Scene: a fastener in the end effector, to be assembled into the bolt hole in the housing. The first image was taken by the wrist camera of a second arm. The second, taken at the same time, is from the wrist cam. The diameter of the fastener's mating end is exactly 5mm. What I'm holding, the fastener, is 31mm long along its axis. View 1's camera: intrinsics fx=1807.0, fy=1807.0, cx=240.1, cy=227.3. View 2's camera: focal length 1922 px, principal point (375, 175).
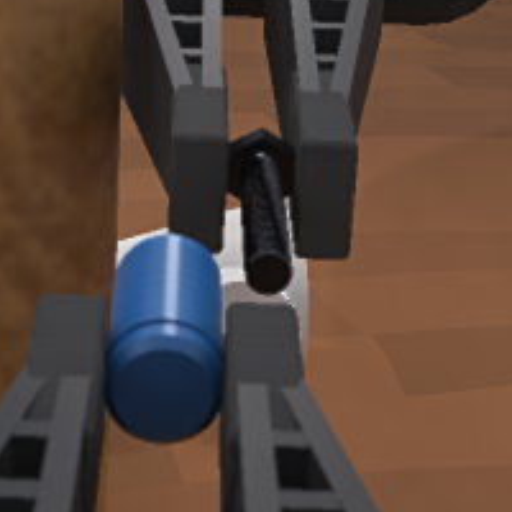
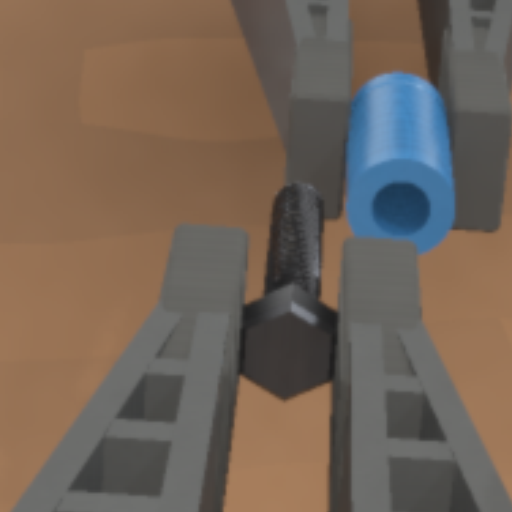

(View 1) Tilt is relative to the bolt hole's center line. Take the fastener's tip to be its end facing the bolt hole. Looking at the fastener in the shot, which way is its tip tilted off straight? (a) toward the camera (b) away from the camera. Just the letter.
b

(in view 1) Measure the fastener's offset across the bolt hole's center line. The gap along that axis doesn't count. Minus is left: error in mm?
10 mm
